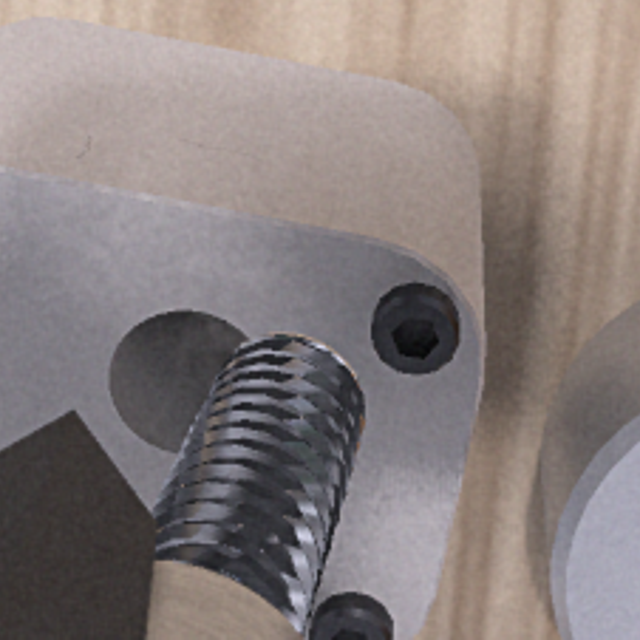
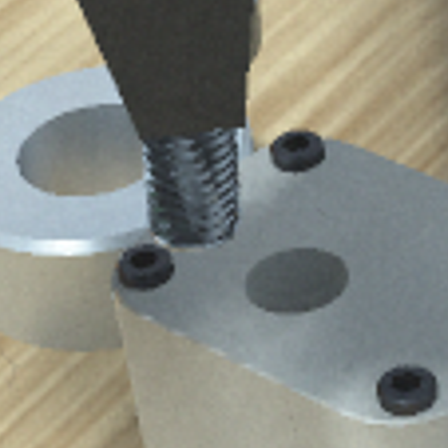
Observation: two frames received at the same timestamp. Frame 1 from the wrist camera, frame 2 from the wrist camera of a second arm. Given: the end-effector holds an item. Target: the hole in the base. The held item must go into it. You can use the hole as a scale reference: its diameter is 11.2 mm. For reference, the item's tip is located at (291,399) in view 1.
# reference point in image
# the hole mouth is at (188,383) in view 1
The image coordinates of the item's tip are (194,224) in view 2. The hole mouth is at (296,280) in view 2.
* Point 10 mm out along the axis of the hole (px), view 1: (157,479)
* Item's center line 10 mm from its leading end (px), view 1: (249,508)
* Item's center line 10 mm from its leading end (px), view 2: (190,148)
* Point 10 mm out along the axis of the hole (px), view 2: (284,204)
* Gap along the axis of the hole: 8.6 mm
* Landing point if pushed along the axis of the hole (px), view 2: (206,289)
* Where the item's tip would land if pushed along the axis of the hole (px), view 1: (306,322)
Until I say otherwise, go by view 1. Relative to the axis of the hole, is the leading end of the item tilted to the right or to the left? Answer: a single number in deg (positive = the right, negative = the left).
6
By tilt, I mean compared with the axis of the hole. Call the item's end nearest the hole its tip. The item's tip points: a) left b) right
b
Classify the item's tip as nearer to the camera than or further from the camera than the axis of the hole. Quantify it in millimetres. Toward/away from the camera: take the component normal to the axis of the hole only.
6.8 mm nearer
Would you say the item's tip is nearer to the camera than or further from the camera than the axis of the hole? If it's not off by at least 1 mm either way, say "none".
Nearer
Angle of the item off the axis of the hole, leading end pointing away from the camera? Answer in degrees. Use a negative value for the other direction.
-2
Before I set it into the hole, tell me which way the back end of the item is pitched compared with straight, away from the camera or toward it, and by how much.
Away from the camera by 2°
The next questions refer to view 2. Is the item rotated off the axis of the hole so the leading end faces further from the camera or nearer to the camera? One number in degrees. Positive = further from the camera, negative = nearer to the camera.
4
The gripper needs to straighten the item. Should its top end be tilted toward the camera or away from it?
away
